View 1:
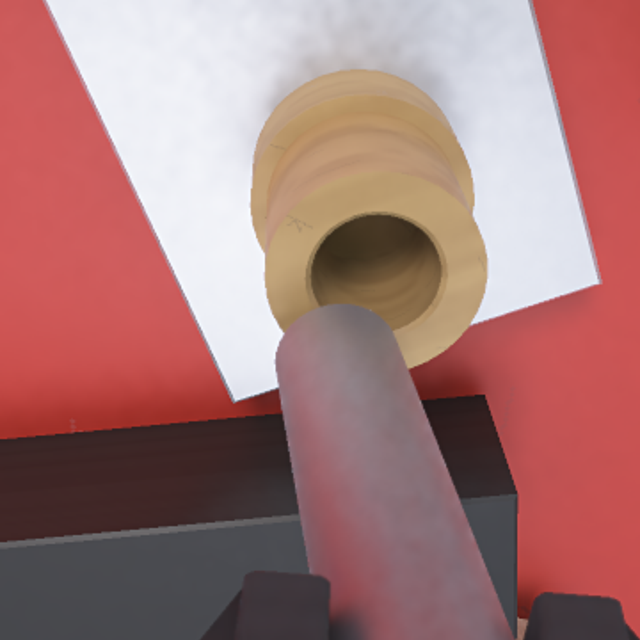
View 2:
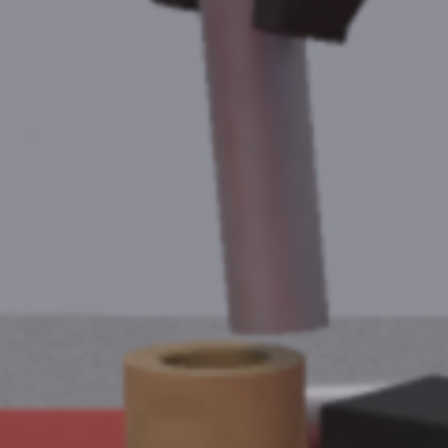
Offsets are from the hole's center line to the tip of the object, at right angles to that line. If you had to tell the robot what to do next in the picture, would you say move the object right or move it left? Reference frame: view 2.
I'd say move it left.
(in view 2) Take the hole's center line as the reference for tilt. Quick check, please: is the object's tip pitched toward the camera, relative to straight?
Yes
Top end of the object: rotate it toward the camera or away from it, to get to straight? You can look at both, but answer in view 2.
Toward
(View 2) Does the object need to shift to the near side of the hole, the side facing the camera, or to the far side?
near
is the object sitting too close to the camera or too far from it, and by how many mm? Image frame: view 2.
too far from the camera, 2.3 mm
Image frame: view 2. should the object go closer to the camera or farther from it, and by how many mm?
closer to the camera, 2.3 mm
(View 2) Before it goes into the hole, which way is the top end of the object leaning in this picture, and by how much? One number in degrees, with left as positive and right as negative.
3.6°
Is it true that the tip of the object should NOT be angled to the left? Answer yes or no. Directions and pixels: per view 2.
no
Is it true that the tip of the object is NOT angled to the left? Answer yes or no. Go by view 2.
yes
